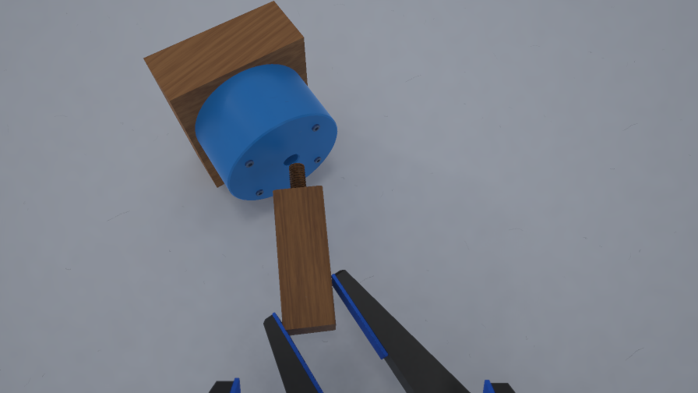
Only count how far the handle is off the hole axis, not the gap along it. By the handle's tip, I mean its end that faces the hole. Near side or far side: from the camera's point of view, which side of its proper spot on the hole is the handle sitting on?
Near side

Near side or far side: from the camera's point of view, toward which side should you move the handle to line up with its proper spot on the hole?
Far side

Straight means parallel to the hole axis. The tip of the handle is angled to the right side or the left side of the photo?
It is angled to the right side.
